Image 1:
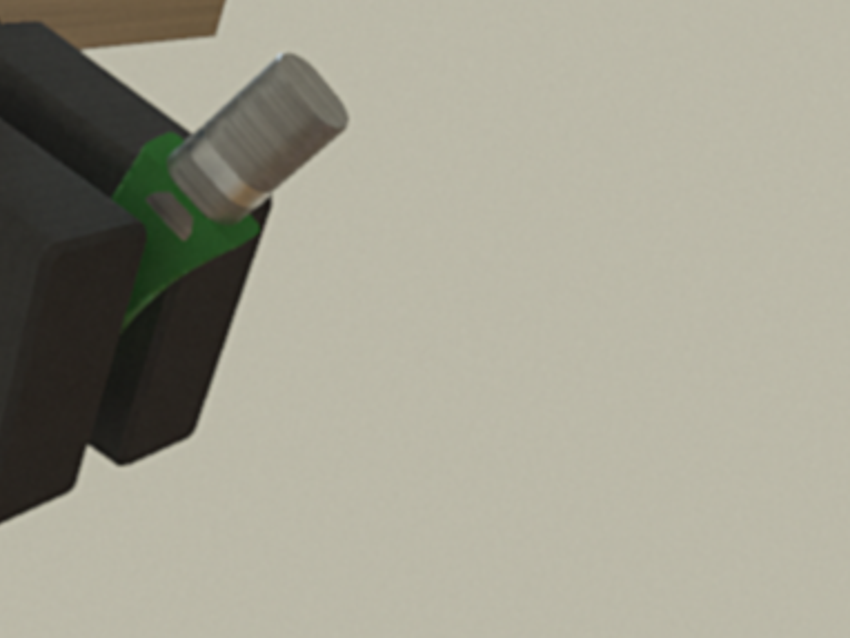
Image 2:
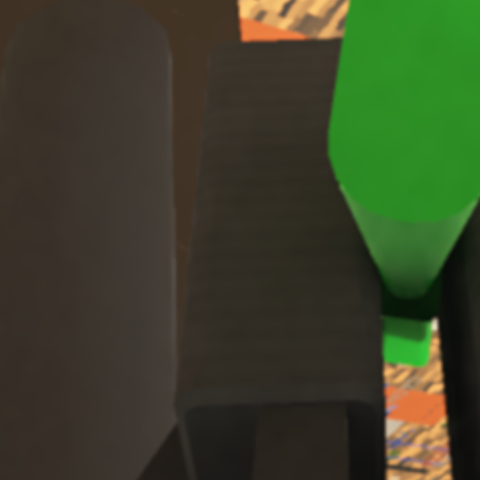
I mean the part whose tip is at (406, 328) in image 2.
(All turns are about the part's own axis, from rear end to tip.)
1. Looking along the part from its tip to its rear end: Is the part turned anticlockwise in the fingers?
yes
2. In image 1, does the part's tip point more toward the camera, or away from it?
toward
